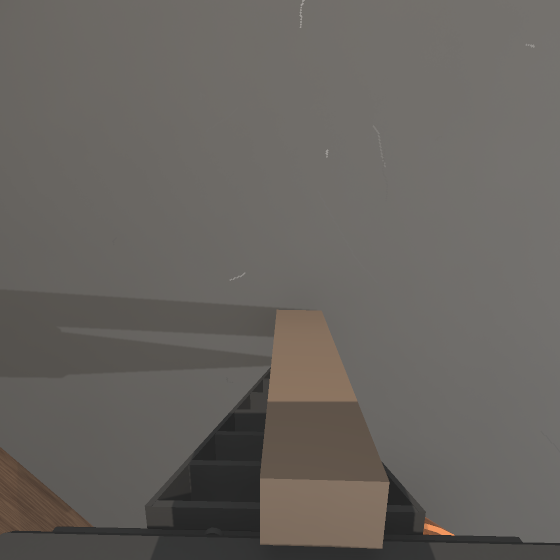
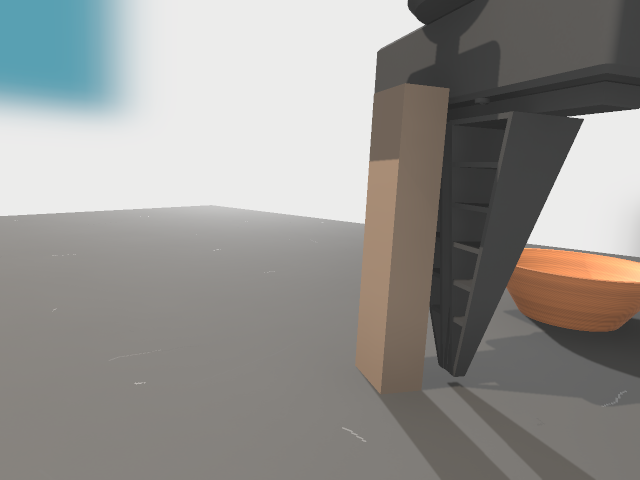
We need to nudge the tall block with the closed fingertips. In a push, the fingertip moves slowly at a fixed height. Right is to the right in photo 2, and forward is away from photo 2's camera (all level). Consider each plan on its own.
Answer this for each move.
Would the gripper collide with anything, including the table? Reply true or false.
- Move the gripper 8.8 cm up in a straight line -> false
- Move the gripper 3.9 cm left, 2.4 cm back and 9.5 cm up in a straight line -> true
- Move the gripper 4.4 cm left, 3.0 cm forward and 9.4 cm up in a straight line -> true
